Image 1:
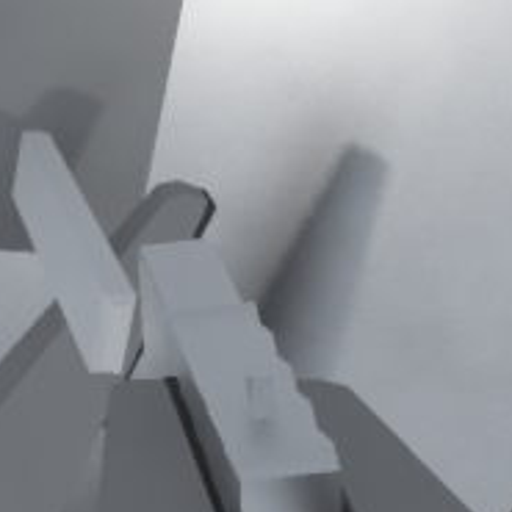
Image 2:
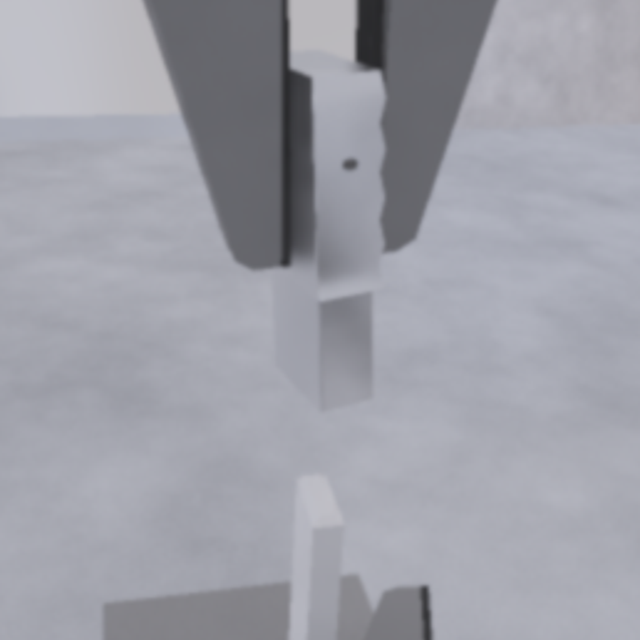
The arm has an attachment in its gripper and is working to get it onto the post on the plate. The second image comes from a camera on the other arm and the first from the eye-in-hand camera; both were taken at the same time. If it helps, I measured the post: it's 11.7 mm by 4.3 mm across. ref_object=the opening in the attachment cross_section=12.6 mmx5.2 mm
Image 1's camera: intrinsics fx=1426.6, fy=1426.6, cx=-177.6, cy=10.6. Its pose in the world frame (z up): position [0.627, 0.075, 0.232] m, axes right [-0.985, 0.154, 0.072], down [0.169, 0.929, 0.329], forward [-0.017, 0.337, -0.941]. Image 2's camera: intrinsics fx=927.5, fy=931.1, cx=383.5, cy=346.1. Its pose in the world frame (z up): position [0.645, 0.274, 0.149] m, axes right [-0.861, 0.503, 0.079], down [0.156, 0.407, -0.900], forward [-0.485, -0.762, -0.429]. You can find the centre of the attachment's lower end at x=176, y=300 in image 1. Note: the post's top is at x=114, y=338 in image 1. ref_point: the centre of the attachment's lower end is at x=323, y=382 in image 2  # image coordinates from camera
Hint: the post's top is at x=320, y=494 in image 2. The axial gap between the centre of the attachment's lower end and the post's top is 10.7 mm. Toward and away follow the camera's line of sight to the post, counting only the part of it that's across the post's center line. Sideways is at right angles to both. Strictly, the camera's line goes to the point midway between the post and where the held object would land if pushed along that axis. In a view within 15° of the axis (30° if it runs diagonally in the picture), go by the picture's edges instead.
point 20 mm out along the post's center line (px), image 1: x=160, y=432
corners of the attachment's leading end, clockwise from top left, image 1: x=136, y=245, x=208, y=236, x=214, y=353, x=144, y=361
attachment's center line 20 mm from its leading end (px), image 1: x=220, y=397
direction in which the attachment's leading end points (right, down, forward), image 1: [0.00, -0.32, 0.95]
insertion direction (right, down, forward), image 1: [-0.07, -0.33, 0.94]
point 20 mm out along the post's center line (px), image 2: x=327, y=363
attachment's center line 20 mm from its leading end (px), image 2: x=320, y=251
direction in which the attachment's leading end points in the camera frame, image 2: [-0.01, 0.89, 0.45]
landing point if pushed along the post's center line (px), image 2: x=319, y=446
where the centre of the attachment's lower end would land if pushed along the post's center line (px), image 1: x=150, y=255

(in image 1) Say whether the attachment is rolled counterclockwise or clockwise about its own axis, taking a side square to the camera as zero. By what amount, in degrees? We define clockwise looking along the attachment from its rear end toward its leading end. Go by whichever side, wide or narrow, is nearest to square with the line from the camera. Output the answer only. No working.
18° clockwise

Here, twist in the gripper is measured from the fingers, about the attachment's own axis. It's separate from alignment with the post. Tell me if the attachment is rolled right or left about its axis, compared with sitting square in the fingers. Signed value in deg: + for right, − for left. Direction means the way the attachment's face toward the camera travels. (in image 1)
-8

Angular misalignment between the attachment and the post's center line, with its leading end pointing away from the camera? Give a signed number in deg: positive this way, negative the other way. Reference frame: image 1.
2

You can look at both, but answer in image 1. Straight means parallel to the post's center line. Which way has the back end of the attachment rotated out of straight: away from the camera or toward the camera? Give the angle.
Toward the camera, 2°

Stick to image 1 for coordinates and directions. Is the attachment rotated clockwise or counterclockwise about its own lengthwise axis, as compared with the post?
counterclockwise

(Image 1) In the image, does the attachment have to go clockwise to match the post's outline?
Yes.

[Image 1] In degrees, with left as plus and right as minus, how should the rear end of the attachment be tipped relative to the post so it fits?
-3°

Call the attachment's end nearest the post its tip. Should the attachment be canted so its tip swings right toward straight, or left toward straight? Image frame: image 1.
Left

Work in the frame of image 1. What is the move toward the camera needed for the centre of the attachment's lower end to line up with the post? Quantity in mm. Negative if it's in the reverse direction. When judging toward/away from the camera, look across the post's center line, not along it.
-8.6

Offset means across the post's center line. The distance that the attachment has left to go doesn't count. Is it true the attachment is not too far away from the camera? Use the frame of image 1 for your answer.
Yes
